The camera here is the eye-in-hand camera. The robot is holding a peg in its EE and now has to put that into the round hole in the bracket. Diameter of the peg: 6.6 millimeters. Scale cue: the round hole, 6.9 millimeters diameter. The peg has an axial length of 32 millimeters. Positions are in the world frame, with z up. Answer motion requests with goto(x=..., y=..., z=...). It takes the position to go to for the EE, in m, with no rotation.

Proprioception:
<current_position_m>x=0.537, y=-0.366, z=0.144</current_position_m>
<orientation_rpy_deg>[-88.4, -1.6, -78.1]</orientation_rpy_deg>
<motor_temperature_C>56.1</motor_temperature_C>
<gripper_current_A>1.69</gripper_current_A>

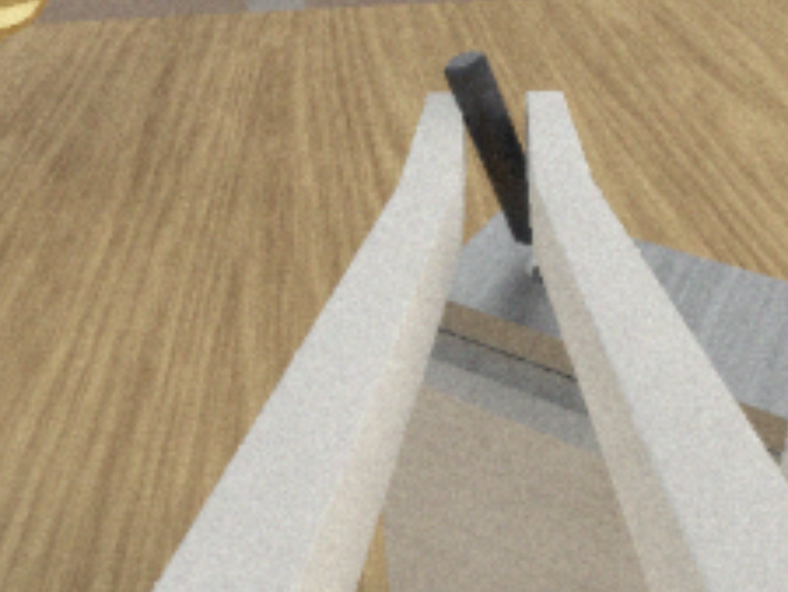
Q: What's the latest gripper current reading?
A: 1.69 A
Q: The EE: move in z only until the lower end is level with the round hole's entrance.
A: goto(x=0.537, y=-0.366, z=0.140)
